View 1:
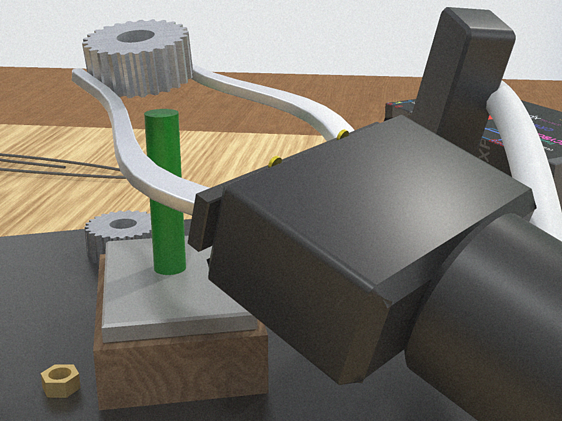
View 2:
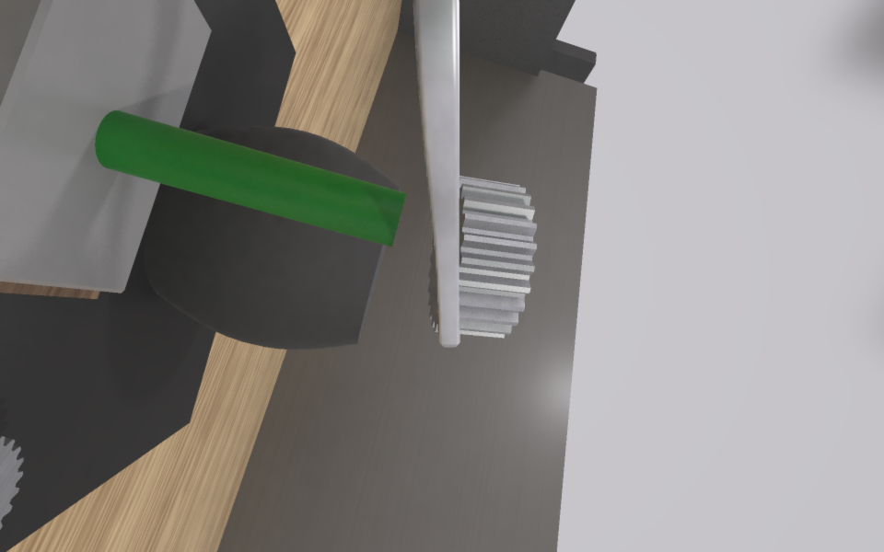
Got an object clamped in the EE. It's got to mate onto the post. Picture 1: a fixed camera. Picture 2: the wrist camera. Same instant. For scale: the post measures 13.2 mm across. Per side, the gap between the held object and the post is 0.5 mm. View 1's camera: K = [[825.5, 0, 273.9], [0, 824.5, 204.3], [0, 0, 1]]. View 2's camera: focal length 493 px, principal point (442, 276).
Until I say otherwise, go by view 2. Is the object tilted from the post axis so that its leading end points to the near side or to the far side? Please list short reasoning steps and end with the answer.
Leading end at (444, 254)
10 mm back along its center line: (481, 258)
If it were straight, that would be at (481, 264)
The difference has a component of 0.7 px to the far side
At about 0.68 px/mm, that's 0.7 / 0.68 = 1.0 mm
Its tail end leans asin(1.0 / 10) = 6° that way, so its leading end points to the near side
Answer: Near side

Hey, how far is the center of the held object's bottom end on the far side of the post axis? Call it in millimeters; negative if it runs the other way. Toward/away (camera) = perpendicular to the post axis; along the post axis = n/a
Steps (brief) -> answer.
View 2: leading end at (444, 254), post at (399, 220)
View 1: leading end at (141, 77), post at (161, 112)
Let g be the gap along the axis, d the offset away from view 2's camera, and s the offset downward in view 2
s ≈ 5.0 mm
In view 2 it looks 13.2 mm out along the axis: 1.0 g + 0.01 d = 13.2
In view 1 it looks -6.7 mm across the axis (right is positive): -0.98 d - 0.21 s = -6.7
Solving: g = 13.1 mm, d = 5.8 mm
Answer: 5.8
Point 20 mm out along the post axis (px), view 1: (158, 61)
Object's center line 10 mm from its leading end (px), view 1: (138, 53)
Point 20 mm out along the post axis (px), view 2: (478, 242)
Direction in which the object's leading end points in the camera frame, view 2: [-0.97, -0.11, -0.20]
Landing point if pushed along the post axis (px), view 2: (393, 240)
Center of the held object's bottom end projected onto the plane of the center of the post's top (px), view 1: (143, 111)

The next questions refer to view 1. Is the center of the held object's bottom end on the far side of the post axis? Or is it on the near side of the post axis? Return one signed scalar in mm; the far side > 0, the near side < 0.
3.8

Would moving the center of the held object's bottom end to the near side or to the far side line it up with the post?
Near side
